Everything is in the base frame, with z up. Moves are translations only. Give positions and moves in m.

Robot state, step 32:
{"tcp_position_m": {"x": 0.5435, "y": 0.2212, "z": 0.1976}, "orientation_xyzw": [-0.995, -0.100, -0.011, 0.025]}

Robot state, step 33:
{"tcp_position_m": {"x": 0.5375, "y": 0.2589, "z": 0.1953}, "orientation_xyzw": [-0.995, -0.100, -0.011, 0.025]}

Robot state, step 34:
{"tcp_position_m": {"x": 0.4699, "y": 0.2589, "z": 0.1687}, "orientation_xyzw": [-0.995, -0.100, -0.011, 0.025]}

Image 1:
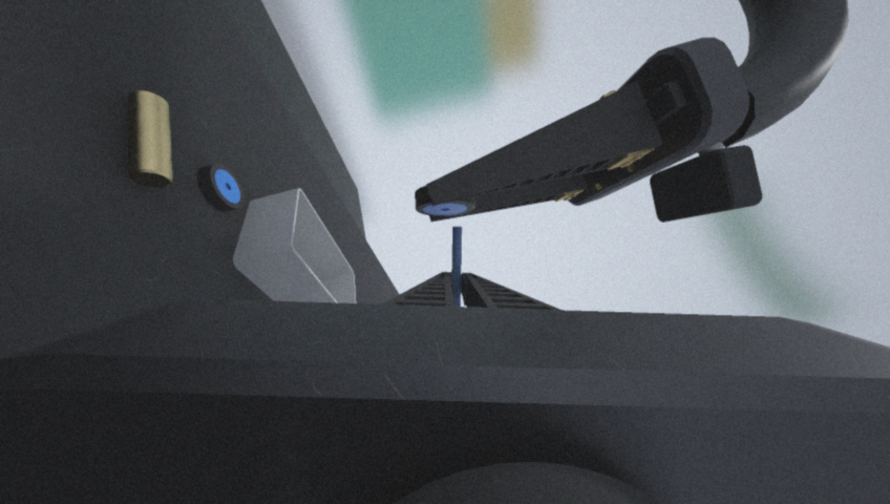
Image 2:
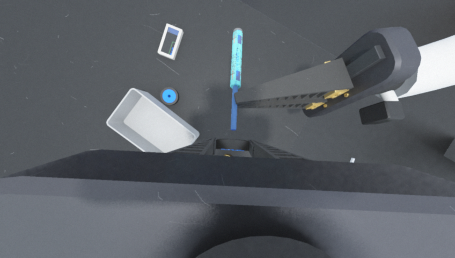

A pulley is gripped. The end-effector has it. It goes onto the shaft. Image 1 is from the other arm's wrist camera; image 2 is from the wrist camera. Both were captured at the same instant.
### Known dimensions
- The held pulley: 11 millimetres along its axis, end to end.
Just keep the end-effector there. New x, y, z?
{"x": 0.4699, "y": 0.2589, "z": 0.1687}
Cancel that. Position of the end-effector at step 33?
{"x": 0.5375, "y": 0.2589, "z": 0.1953}
